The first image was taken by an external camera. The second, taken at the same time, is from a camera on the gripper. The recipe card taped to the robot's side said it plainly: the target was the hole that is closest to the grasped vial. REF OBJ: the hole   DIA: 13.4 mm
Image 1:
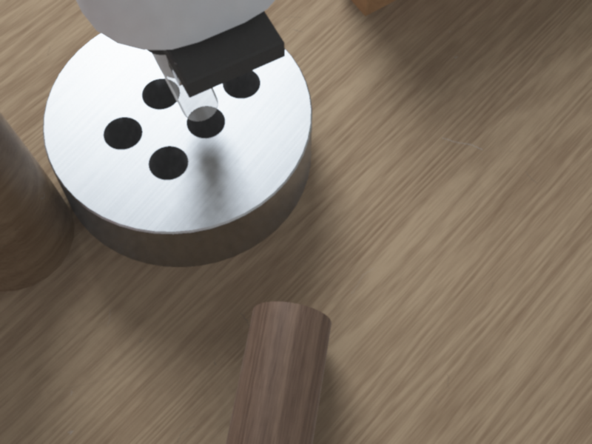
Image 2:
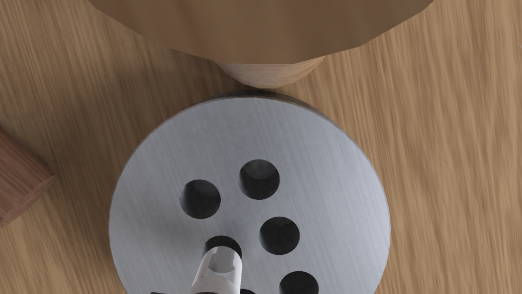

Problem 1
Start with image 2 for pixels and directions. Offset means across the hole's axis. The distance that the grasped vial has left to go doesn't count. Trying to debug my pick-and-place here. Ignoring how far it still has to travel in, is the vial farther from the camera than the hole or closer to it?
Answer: Closer
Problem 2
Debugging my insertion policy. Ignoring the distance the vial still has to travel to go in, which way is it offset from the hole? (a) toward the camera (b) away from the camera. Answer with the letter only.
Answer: a
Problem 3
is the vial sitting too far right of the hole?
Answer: yes
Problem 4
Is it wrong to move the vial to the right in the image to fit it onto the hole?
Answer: Yes
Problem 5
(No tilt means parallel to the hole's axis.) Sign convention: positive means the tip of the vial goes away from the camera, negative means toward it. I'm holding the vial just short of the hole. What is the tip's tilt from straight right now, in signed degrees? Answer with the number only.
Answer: 9.0
